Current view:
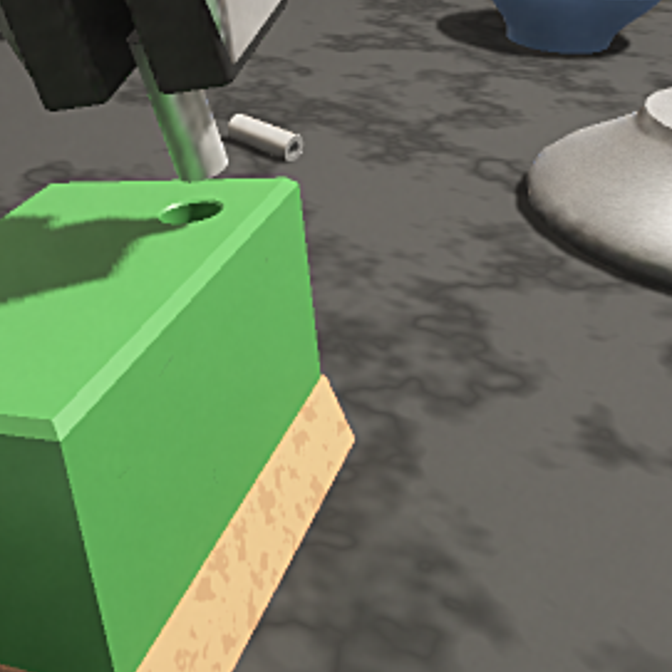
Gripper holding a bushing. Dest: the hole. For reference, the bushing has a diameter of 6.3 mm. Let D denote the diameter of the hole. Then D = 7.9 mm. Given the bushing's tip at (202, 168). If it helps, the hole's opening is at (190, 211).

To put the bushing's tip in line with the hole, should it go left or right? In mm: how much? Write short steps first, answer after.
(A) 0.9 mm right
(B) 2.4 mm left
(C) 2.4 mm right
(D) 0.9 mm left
Tip at (202, 168), hole at (190, 211)
Gap along the axis ≈ 6.4 mm
Pushed straight in, it lands at (210, 217)
Its miss has a component of 18.9 px right
Scale that way ≈ 8.03 px/mm
Offset = 18.9 / 8.03 = 2.4 mm
Final answer: B
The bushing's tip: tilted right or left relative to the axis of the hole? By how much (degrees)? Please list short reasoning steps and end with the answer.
Tip at (202, 168)
10 mm back along its center line: (177, 95)
If it were straight, that would be at (190, 87)
The difference has a component of 14.6 px left
At about 8.62 px/mm, that's 14.6 / 8.62 = 1.7 mm
Its rear end leans asin(1.7 / 10) = 10° that way, so its tip points right
Final answer: 10° right
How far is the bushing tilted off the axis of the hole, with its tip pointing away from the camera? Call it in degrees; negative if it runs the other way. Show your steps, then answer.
If it were straight, the bushing would be seen about 73° from end-on
It's seen about 64° from end-on
Its rear end leans 73 - 64 = 9° closer to the camera, so its tip points farther from the camera
Final answer: +9
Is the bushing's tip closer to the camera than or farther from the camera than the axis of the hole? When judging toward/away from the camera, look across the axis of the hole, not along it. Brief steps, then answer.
Tip at (202, 168), hole at (190, 211)
Gap along the axis ≈ 6.4 mm
Pushed straight in, it lands at (210, 217)
Its miss has a component of 9.7 px closer to the camera
Scale that way ≈ 2.67 px/mm
Offset = 9.7 / 2.67 = 3.6 mm
Final answer: Closer
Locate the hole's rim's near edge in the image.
(191, 221)
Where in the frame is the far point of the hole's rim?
(188, 201)
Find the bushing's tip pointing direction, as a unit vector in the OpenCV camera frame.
[0.37, 0.77, 0.51]
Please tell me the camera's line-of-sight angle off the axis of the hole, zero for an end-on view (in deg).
71
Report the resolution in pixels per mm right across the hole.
7.9
